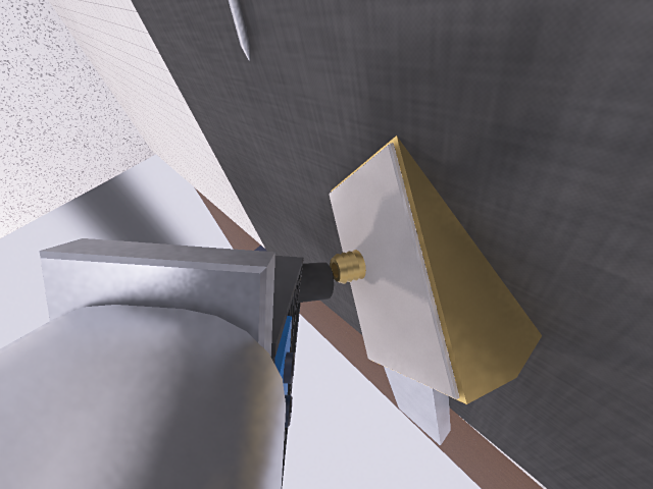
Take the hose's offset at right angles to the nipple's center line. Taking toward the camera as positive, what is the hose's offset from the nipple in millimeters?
-9 mm
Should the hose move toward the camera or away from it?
toward
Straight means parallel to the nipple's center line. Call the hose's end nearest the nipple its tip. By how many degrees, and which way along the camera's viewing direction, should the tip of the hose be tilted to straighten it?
4.1° toward the camera
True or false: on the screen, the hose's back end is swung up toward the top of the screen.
True
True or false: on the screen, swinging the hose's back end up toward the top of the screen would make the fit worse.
True
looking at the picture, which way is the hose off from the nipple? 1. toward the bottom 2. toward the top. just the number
1
